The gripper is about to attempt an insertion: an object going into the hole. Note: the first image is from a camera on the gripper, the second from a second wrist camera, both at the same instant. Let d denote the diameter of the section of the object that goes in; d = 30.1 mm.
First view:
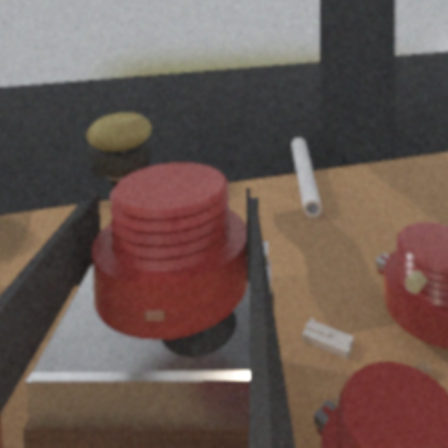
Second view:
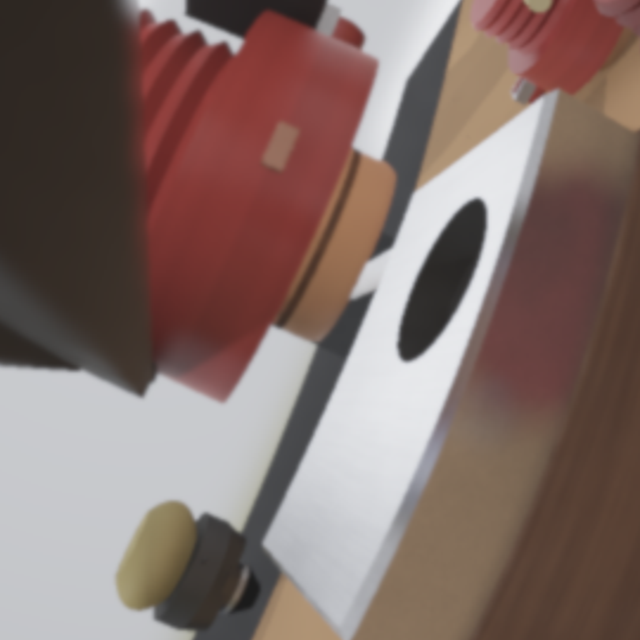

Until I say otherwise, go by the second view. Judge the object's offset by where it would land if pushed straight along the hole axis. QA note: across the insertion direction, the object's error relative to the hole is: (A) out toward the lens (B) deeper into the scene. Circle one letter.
A
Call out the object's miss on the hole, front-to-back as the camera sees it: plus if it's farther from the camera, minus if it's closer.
-15.1 mm
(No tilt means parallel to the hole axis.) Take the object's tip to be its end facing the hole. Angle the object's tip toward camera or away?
away
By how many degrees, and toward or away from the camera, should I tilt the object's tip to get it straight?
3 degrees, away from the camera.
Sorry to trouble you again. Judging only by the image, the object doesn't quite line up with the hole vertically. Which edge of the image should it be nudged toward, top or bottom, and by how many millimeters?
Top, 2.6 mm
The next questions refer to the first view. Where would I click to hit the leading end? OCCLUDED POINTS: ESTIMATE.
[173, 305]
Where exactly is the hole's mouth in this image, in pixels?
[198, 323]
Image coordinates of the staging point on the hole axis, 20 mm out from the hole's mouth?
[196, 278]
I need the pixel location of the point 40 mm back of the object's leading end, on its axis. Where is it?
[171, 201]
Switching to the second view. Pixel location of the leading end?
[355, 256]
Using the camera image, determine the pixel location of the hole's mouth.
[440, 279]
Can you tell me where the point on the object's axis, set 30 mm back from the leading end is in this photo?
[180, 176]
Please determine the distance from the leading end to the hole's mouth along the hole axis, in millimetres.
19.1 mm
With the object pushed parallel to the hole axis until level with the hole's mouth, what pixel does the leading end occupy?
[459, 305]
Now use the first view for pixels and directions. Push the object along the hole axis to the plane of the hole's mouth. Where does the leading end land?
[175, 352]
